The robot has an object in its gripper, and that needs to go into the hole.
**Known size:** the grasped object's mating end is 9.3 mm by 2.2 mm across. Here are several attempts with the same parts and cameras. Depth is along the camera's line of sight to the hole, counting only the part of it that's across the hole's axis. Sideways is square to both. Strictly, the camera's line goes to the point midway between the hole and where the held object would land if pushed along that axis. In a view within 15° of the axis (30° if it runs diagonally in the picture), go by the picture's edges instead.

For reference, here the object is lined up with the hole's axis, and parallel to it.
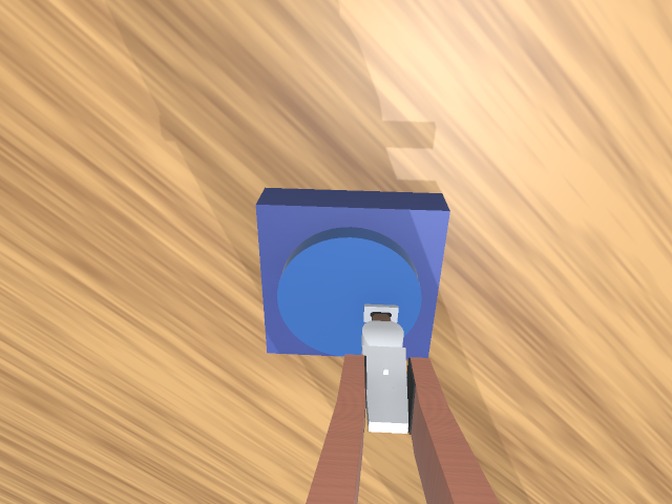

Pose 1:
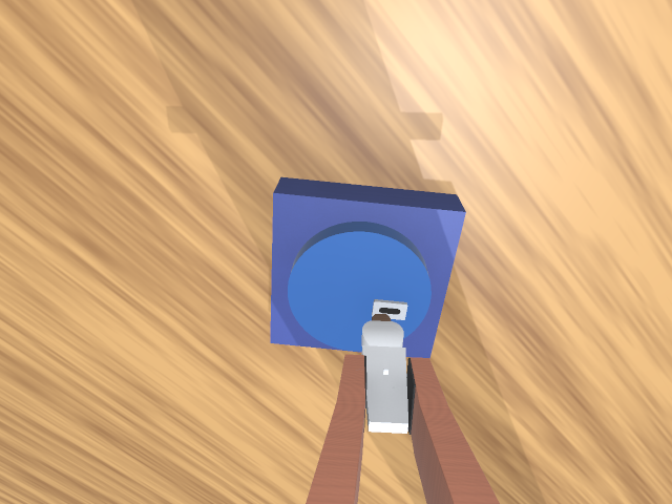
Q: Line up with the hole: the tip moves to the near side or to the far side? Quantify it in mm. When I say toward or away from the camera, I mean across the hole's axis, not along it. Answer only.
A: 0.4 mm to the near side
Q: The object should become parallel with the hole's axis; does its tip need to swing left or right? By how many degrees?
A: 0°
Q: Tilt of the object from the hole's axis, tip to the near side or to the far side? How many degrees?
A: 0°
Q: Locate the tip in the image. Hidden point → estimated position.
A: [380, 315]
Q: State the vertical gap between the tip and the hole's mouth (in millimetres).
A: 2.4

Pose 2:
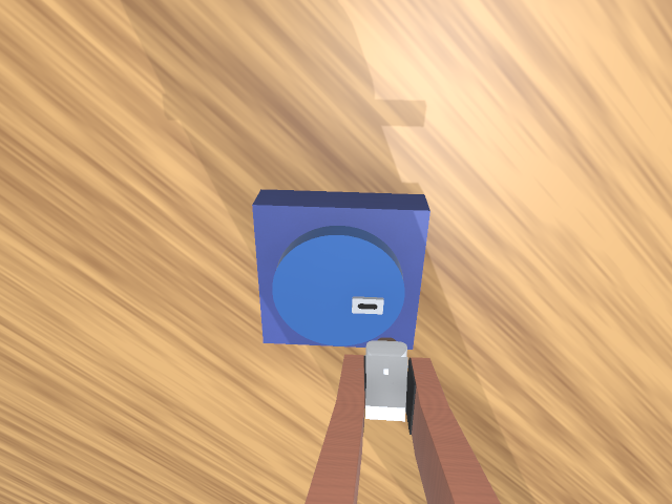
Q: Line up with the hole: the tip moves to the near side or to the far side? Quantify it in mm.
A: 6.2 mm to the near side
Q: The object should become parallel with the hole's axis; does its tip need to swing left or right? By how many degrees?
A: 3° left
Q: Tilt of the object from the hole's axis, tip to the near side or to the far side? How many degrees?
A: 17° to the far side
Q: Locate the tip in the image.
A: [386, 339]
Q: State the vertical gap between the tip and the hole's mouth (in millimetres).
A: 19.6

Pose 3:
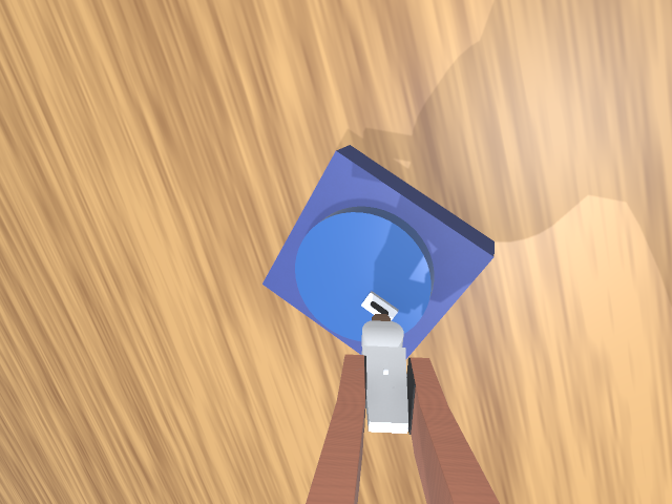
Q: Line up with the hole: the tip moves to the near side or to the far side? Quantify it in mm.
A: 0.4 mm to the near side
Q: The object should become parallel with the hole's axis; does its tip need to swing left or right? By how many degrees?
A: 18° right
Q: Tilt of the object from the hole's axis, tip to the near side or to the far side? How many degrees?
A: 1° to the near side
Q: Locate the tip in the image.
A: [380, 315]
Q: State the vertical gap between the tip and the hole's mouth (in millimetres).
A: 4.0

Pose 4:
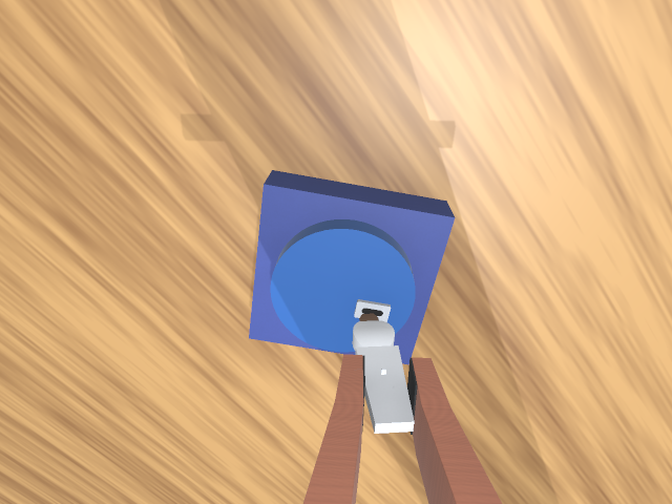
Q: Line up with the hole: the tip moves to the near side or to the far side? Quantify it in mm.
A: 1.2 mm to the near side
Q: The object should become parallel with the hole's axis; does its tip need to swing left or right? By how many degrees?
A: 7° right
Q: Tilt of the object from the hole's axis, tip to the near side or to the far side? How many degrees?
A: 2° to the near side
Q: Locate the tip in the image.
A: [367, 314]
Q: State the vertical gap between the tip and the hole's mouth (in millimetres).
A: 0.6

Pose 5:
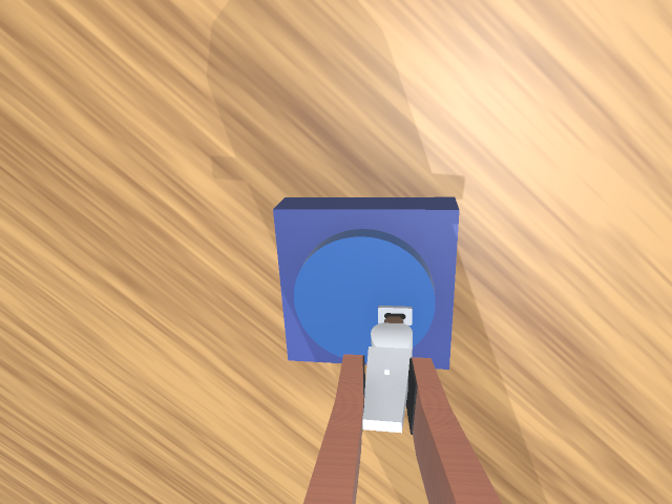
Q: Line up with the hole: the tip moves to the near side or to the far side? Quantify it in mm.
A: 0.0 mm
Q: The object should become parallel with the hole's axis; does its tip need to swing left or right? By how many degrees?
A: 2° left
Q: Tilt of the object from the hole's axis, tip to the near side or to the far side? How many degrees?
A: 5° to the near side
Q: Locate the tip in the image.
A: [394, 317]
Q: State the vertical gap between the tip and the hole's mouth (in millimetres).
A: 1.4

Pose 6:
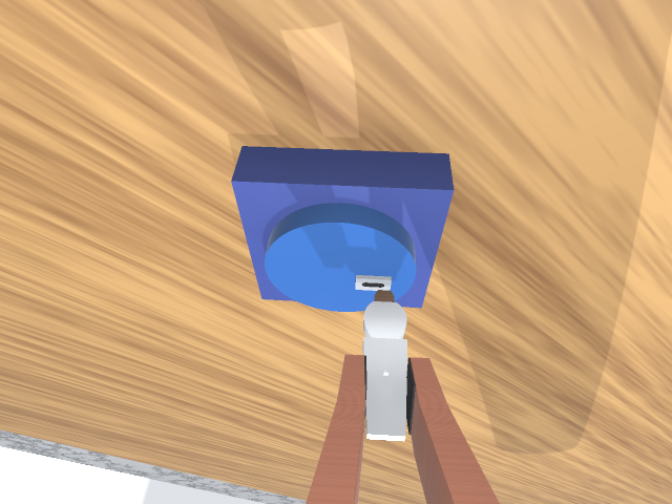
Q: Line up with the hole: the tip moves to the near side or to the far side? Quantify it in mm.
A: 0.5 mm to the near side
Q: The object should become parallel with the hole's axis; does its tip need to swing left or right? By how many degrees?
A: 1° right
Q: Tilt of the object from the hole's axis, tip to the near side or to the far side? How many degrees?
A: 3° to the far side
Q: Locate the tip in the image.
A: [384, 291]
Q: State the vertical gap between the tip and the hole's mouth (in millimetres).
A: 3.0
